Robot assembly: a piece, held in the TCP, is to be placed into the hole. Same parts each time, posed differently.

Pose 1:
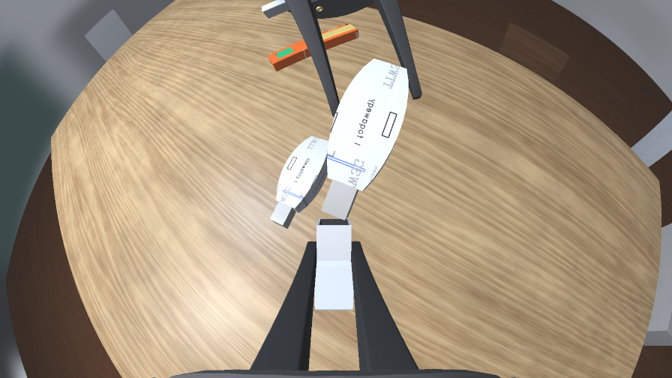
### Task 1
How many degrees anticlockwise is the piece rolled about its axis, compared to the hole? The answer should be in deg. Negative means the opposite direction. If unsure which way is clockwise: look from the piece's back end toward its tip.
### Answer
-11

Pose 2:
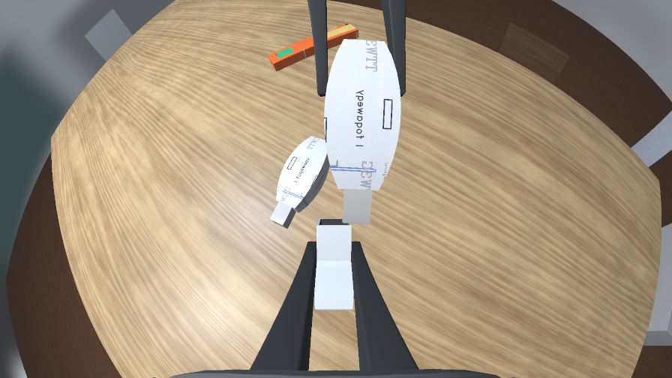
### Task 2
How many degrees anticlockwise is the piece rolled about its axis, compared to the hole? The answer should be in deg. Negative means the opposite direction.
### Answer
-3

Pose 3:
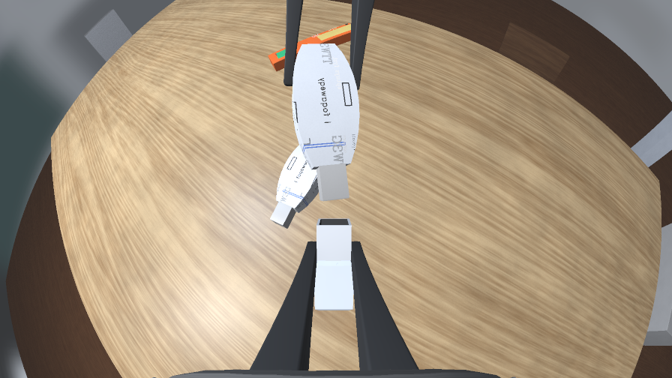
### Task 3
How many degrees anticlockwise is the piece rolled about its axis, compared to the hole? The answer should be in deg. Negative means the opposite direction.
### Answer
+10

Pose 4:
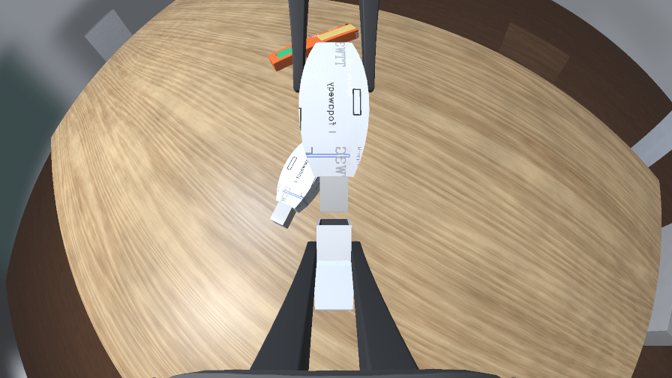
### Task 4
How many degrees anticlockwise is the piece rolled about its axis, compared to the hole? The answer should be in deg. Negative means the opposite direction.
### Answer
0

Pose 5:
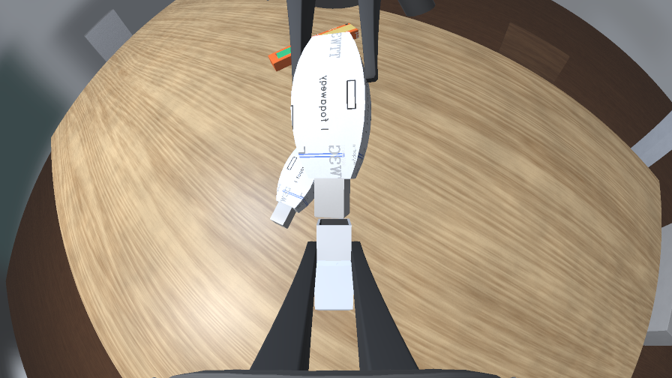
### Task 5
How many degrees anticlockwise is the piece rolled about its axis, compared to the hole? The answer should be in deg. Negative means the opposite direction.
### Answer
-15

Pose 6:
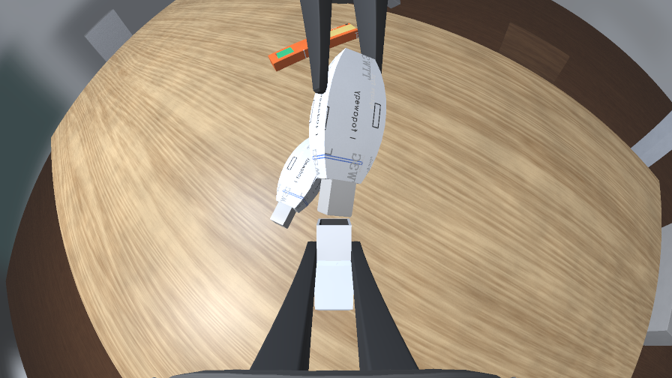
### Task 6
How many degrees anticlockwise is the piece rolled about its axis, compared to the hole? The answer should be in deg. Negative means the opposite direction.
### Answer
+25

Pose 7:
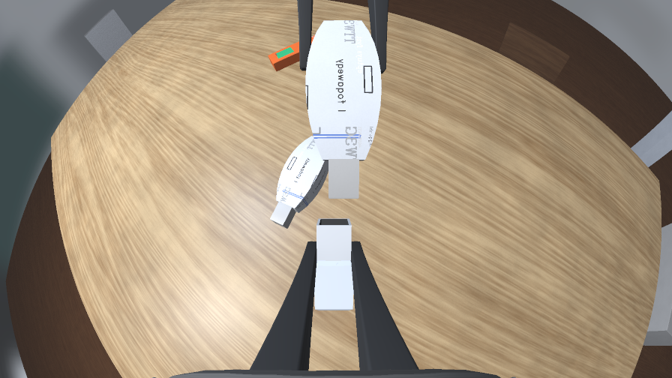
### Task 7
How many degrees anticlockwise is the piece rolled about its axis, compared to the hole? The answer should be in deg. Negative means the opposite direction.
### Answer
-2
